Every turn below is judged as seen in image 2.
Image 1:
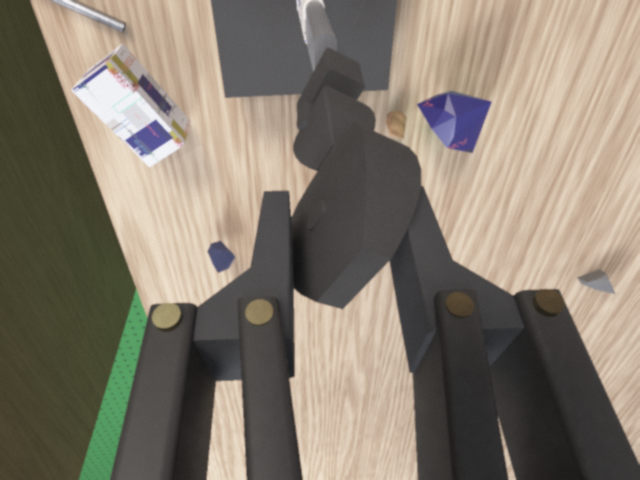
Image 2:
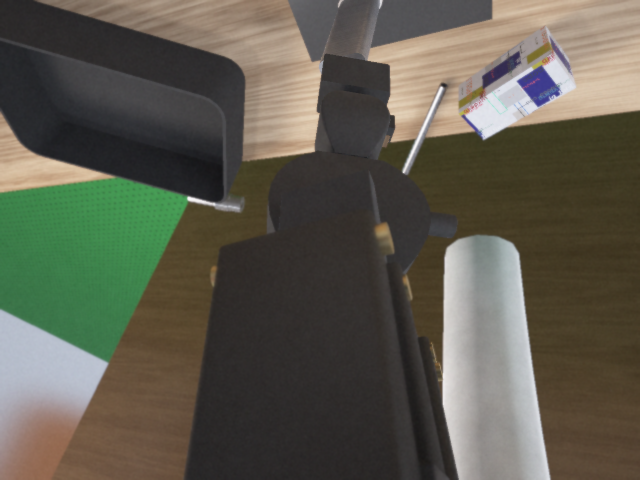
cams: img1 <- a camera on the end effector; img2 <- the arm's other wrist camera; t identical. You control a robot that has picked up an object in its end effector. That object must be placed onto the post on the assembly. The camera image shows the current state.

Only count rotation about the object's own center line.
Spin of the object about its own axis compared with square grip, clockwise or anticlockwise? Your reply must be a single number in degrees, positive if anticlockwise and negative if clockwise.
-28
